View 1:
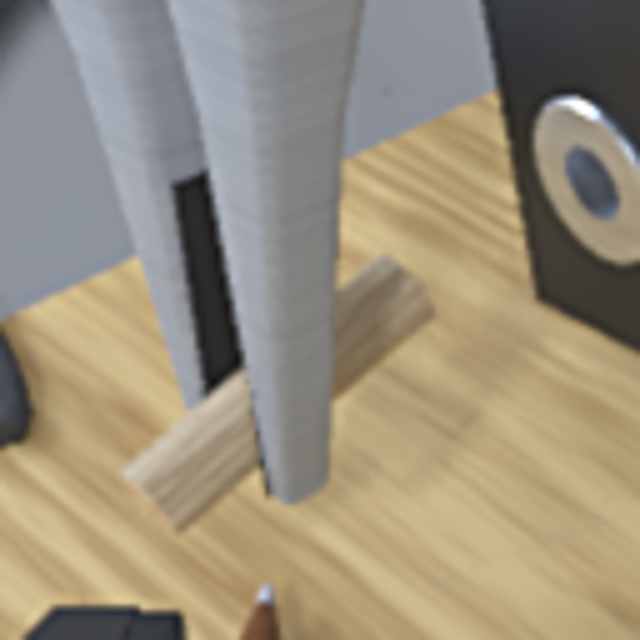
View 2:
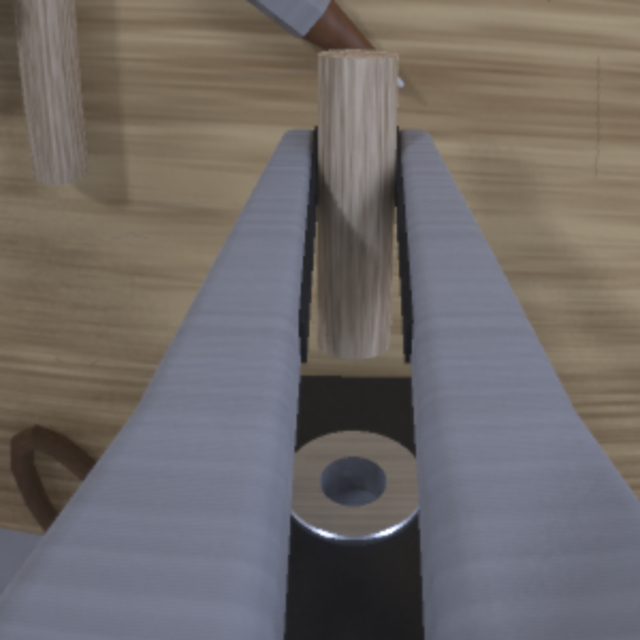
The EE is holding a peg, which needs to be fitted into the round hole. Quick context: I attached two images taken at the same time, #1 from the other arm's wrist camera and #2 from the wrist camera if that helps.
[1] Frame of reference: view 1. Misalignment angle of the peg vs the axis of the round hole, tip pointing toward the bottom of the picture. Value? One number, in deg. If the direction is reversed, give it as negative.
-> -11

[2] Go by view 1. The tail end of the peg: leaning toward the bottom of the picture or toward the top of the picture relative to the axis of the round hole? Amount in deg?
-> 11° down

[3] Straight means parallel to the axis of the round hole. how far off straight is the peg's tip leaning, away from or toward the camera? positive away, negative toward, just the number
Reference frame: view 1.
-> -9°

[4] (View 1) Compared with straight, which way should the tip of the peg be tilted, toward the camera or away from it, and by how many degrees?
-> Away from the camera, 9°
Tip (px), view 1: (406, 286)
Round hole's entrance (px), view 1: (592, 183)
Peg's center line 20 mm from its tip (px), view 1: (281, 392)
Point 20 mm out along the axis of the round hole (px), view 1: (471, 250)
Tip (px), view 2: (353, 342)
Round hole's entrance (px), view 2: (353, 481)
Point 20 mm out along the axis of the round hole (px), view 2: (354, 394)
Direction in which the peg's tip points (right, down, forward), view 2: [-0.01, 0.97, 0.23]
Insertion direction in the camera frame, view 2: [0.00, 0.89, 0.46]
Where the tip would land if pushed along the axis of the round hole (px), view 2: (352, 481)
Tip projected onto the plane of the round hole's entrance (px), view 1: (592, 183)

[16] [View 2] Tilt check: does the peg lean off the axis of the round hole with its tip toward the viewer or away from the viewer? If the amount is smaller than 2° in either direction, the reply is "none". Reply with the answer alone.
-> Toward

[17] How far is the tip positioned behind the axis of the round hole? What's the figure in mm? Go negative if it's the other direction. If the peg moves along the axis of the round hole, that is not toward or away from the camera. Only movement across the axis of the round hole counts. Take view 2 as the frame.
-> 0
